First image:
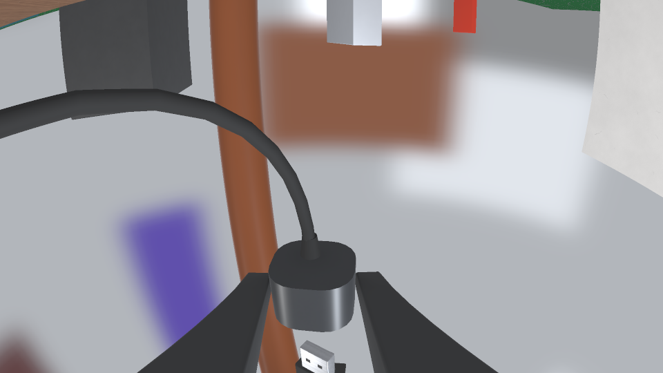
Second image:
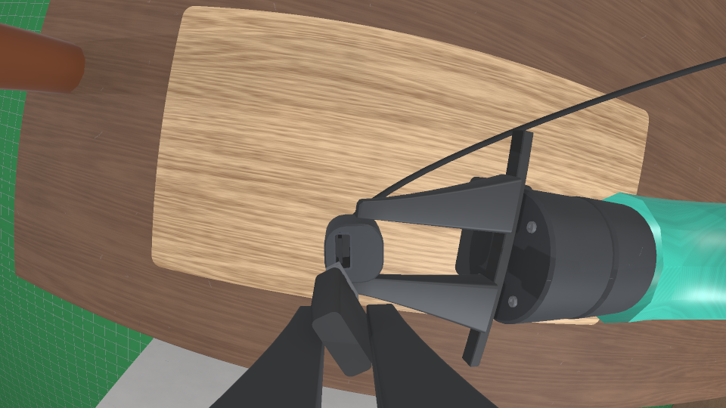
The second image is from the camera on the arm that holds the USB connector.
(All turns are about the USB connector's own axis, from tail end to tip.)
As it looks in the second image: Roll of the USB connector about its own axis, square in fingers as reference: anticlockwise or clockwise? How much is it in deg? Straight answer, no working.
Anticlockwise, 27 degrees
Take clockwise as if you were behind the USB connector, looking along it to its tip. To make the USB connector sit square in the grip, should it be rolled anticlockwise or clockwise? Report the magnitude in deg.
Clockwise, 27 degrees
